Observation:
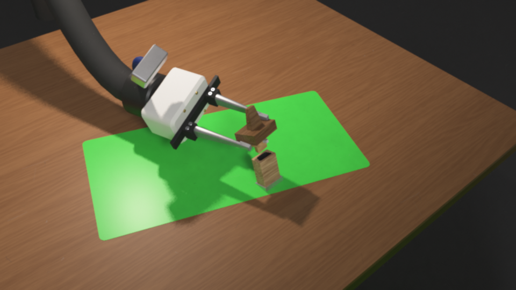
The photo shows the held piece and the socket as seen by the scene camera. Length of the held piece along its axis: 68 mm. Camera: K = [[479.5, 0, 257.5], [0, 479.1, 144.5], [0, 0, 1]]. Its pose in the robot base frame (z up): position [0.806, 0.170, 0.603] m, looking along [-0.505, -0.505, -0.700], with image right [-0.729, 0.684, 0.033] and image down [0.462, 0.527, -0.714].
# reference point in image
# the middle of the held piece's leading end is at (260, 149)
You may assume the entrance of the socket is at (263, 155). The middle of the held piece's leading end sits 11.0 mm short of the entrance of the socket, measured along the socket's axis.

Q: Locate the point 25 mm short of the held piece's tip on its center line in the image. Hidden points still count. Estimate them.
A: (256, 134)

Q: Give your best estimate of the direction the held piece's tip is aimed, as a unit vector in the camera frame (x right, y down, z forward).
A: [0.23, 0.86, 0.45]

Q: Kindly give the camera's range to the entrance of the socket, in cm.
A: 69.2 cm

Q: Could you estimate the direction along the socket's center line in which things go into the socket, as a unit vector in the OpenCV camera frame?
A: [0.19, 0.84, 0.50]

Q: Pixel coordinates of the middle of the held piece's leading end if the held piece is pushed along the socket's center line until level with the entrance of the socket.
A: (262, 155)

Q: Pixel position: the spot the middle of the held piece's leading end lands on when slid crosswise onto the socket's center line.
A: (262, 149)

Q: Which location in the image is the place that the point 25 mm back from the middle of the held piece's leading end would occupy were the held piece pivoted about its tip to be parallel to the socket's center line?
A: (257, 134)

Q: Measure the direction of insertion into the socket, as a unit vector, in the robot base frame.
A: [0.00, 0.32, -0.95]

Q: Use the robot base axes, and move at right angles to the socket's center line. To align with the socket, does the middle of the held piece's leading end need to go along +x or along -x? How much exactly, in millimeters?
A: -x, 1.0 mm

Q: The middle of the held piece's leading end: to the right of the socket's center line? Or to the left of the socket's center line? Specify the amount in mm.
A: left, 1.7 mm

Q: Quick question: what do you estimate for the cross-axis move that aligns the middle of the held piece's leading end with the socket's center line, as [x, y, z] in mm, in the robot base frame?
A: [-1.0, 1.5, 0.5]

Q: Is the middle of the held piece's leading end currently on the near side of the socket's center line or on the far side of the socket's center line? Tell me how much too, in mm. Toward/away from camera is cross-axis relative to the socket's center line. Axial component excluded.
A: Unclear from this view: probably between 2.0 mm to the near side and 10.0 mm to the far side. A closer look or another angle would help.

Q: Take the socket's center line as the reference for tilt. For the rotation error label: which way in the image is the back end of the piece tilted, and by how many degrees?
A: Left, 2°

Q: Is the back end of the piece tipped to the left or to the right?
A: left

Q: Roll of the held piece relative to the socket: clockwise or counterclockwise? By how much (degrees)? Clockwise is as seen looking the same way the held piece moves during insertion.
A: Hard to tell from this view: probably between 8 degrees counterclockwise and 39 degrees counterclockwise. A closer look or another angle would help.
